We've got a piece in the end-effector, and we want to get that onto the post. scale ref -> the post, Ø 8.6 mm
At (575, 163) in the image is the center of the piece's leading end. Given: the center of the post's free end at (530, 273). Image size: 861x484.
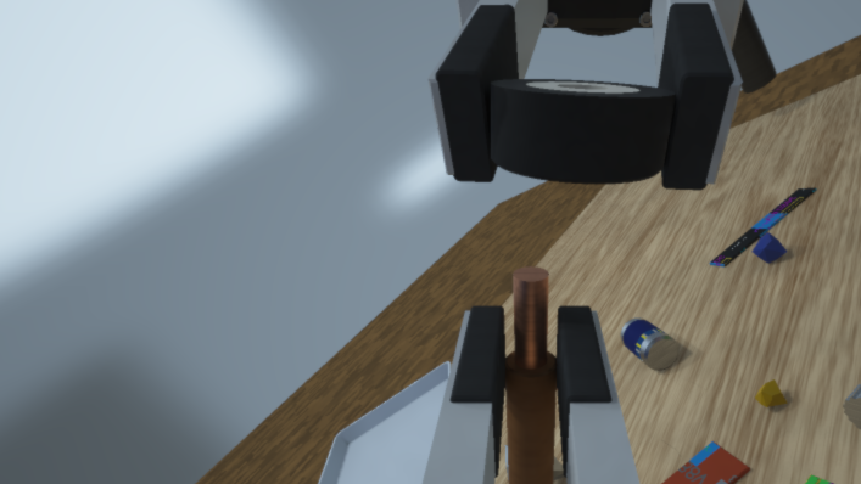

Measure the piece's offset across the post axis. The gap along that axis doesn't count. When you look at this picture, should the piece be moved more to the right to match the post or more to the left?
left
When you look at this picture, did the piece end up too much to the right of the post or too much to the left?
right
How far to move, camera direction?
6 mm away from the camera.
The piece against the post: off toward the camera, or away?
toward the camera
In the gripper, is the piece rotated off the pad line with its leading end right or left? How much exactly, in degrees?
Left, 2 degrees
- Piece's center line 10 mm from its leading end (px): (580, 109)
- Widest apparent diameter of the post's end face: 36 px
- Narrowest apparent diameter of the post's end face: 15 px
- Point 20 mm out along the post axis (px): (530, 190)
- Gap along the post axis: 27 mm
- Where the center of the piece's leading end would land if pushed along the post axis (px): (570, 284)
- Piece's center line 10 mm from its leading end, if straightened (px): (578, 109)
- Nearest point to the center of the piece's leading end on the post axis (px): (530, 157)
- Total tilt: 2 degrees
